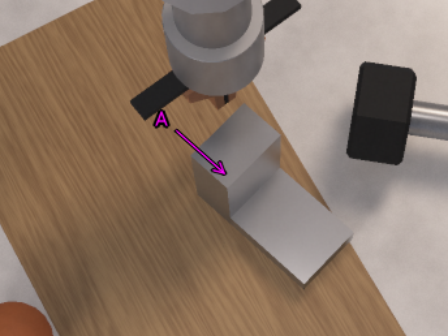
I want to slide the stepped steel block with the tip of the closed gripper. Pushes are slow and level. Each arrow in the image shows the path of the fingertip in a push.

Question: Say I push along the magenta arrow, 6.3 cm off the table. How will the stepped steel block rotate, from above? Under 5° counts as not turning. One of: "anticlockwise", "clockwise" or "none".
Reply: anticlockwise
